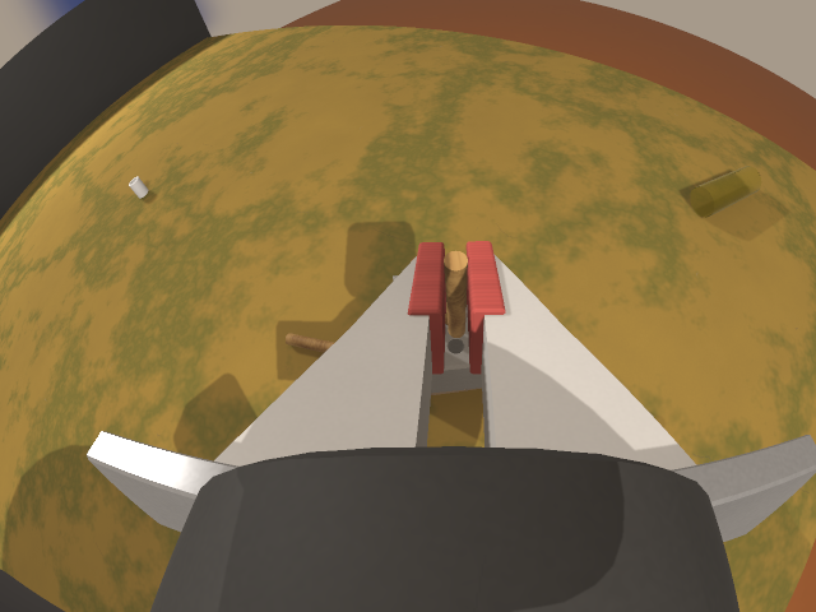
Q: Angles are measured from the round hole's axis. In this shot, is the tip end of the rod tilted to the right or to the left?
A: It's tilted to the right.

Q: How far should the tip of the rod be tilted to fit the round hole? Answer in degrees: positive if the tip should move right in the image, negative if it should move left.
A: -3.6°

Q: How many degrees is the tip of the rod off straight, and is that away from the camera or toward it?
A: 4.9°, away from the camera

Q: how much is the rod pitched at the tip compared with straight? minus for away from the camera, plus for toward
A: -4.9°
